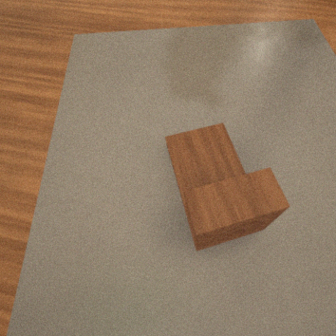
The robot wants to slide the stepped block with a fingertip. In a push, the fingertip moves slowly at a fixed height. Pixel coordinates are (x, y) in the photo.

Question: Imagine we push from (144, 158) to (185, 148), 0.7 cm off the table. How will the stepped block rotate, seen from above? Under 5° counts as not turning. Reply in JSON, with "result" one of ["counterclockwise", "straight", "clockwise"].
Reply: {"result": "clockwise"}

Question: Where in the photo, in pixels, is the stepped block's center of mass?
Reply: (218, 191)
